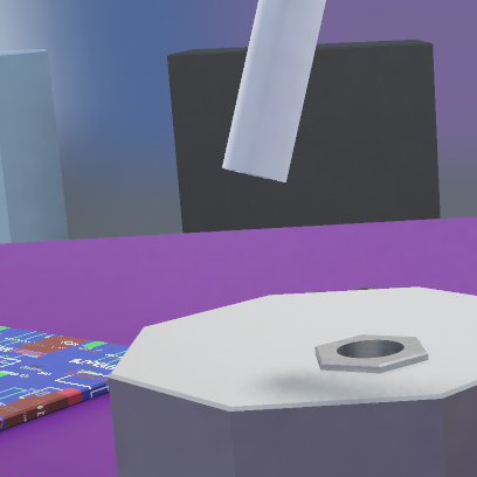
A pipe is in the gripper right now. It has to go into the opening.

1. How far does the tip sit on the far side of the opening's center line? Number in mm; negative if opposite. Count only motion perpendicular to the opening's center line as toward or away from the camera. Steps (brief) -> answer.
Tip at (254, 175), opening at (370, 348)
Gap along the axis ≈ 34.3 mm
Pushed straight in, it lands at (267, 348)
Its miss has a component of 7.8 px further from the camera
Scale that way ≈ 1.33 px/mm
Offset = 7.8 / 1.33 = 5.9 mm
=> +5.9
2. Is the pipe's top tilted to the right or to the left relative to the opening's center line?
Right
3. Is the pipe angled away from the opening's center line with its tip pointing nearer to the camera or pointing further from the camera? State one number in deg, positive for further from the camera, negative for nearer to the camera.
-9
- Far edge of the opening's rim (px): (368, 340)
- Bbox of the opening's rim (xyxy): [336, 339, 404, 358]
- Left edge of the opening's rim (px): (336, 351)
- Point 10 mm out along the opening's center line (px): (367, 298)
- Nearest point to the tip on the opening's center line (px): (360, 173)
